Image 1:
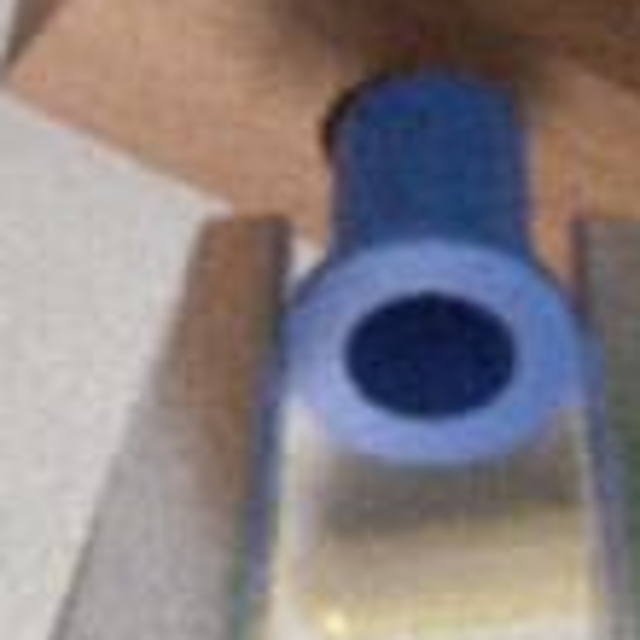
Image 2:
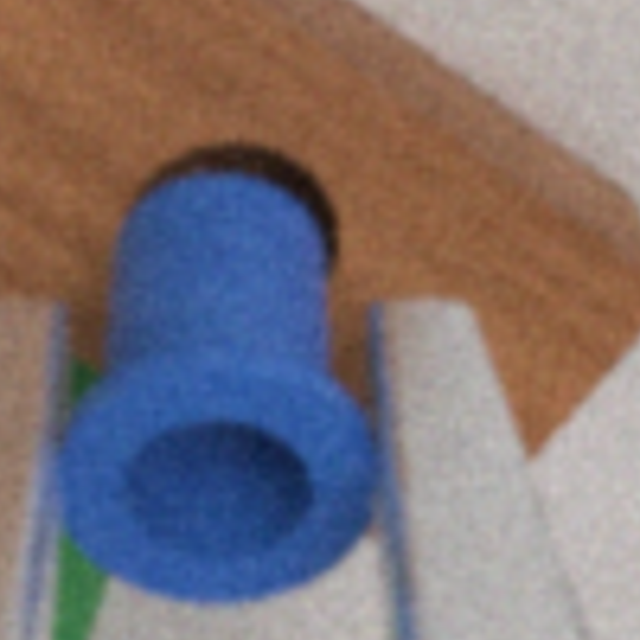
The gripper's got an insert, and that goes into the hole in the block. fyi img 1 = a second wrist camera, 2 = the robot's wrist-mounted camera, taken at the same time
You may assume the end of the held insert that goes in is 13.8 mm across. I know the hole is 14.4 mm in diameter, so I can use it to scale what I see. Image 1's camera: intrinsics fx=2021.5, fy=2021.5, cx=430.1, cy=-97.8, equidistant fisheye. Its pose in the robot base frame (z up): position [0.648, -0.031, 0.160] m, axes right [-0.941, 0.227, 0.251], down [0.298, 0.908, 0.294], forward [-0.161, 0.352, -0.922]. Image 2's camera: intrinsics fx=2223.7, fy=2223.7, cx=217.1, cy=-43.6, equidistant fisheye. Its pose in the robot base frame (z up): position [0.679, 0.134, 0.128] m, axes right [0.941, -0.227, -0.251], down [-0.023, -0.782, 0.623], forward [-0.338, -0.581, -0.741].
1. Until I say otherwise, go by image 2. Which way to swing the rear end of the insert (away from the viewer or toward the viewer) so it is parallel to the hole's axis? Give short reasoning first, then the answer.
Tip at (217, 262)
20 mm back along its center line: (217, 466)
If it were straight, that would be at (225, 412)
The difference has a component of 57.7 px away from the viewer
At about 14.91 px/mm, that's 57.7 / 14.91 = 3.9 mm
Its rear end leans asin(3.9 / 20) = 11° that way, so its tip points toward the viewer
Final answer: toward
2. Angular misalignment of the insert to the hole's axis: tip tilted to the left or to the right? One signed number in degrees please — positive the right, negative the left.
+2
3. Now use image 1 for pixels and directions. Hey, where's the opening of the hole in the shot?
(418, 141)
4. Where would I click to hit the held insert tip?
(430, 150)
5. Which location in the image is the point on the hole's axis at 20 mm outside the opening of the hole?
(410, 364)
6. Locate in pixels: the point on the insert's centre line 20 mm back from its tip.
(430, 335)
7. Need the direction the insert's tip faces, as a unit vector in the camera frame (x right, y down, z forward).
[0.00, -0.48, 0.88]
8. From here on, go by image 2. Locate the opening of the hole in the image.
(231, 242)
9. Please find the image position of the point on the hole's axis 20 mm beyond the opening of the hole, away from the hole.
(240, 388)
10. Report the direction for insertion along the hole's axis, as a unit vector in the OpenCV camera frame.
[-0.02, -0.30, 0.95]
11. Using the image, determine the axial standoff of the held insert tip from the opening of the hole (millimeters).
1.5 mm
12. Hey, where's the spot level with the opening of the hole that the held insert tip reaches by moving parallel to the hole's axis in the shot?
(217, 252)
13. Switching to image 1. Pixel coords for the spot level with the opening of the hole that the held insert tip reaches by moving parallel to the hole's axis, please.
(430, 135)
